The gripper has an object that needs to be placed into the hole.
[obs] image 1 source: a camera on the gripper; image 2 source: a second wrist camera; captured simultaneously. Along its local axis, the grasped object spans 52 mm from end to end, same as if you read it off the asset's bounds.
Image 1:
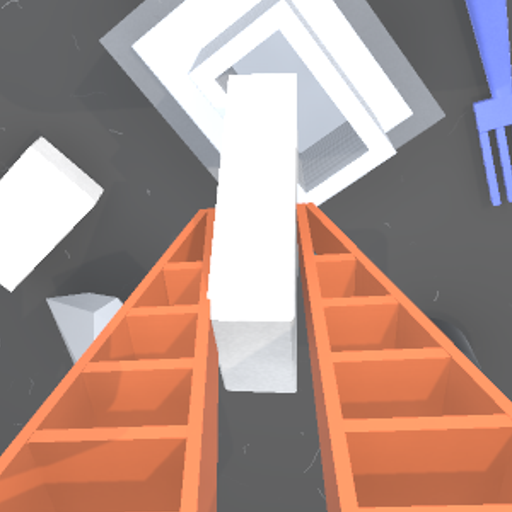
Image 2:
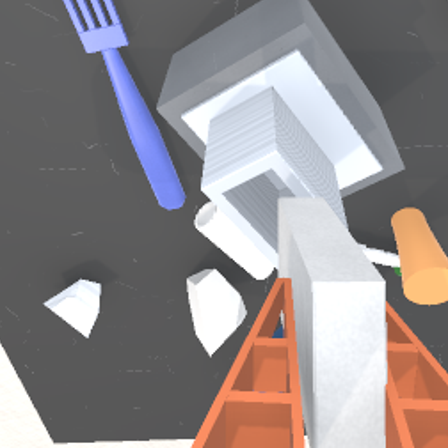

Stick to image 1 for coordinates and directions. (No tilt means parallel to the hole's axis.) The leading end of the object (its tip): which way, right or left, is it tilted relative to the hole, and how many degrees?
Right, 3.9°

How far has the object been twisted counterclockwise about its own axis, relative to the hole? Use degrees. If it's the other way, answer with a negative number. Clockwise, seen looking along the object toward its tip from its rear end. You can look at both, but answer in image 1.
-34.8

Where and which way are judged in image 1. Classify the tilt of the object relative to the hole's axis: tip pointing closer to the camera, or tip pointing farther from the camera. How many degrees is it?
30.5° closer

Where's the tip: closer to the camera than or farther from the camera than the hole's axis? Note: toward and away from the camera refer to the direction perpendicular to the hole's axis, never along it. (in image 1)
Closer

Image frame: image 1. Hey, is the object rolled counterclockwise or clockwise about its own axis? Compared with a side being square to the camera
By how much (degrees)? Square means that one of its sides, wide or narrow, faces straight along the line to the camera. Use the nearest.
4.6° counterclockwise

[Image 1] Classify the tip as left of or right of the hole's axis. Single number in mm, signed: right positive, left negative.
-5.9

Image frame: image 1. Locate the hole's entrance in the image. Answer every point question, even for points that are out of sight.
(293, 115)

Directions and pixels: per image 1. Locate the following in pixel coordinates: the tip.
(266, 125)

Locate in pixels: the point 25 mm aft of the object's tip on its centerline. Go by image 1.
(261, 223)

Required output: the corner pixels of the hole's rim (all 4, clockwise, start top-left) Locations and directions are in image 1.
(214, 79), (278, 28), (369, 150), (306, 193)

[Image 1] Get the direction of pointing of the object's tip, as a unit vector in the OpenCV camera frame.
[0.08, -0.81, 0.59]

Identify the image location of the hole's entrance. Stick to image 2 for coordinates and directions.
(278, 216)

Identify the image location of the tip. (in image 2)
(300, 250)

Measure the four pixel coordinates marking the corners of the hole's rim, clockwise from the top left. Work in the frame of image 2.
(221, 193), (271, 168), (331, 238), (283, 259)

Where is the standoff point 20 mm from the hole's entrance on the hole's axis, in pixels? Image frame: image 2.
(281, 278)

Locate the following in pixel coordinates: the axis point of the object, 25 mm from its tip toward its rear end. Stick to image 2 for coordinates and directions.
(318, 295)

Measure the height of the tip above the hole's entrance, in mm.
10.8

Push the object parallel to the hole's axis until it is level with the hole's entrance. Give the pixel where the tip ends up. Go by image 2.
(297, 219)

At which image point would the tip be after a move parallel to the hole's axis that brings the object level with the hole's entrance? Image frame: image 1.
(266, 111)
